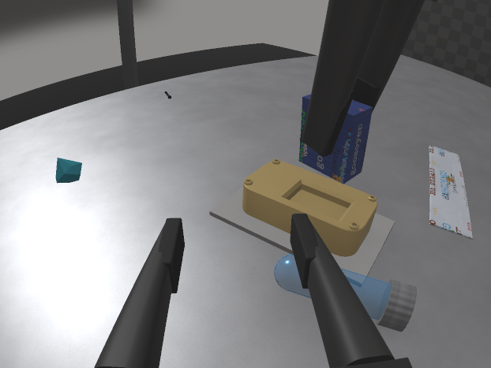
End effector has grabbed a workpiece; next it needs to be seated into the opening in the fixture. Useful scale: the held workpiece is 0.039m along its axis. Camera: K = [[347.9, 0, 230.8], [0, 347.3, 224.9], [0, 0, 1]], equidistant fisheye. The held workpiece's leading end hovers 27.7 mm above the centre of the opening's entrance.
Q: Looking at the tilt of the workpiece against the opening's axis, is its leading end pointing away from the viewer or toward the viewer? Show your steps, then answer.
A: If it were straight, the workpiece would be seen about 62° from end-on
It's seen about 59° from end-on
Its tail end leans 62 - 59 = 3° toward the viewer, so its leading end points away from the viewer
Answer: Away

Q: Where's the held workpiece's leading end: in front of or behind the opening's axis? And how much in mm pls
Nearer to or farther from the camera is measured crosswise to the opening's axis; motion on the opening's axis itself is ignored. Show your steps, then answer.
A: Leading end at [330, 166], opening at [319, 198]
Gap along the axis ≈ 27.7 mm
Pushed straight in, it lands at [322, 206]
Its miss has a component of 6.6 px toward the viewer
Scale that way ≈ 0.9 px/mm
Offset = 6.6 / 0.9 = 7.3 mm
Answer: In front, 7.3 mm

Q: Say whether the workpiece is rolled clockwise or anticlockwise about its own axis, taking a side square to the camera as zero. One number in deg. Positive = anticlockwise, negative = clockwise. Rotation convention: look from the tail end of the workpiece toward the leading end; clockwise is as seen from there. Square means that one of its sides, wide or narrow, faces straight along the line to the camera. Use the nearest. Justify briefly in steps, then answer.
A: Across its leading end, its midline runs from [308, 155] to [352, 178]
Square to the camera, that would run from [302, 162] to [357, 170]
So it's rolled about 33° clockwise
Answer: -33

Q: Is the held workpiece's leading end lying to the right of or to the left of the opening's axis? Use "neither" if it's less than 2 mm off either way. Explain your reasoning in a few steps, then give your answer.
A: Leading end at [330, 166], opening at [319, 198]
Gap along the axis ≈ 27.7 mm
Pushed straight in, it lands at [322, 206]
Its miss has a component of 4.2 px to the right
Scale that way ≈ 1.61 px/mm
Offset = 4.2 / 1.61 = 2.6 mm
Answer: Right

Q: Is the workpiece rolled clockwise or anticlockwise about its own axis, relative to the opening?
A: Clockwise

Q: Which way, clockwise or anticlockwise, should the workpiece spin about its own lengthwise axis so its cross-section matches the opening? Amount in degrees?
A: Anticlockwise, 13 deg

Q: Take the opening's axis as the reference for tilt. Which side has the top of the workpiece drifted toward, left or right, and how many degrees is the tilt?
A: Left, 3°
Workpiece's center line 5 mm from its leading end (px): [331, 158]
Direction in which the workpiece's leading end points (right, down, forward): [0.05, 0.75, 0.66]
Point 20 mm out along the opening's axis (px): [324, 171]
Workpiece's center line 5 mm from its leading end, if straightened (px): [331, 158]
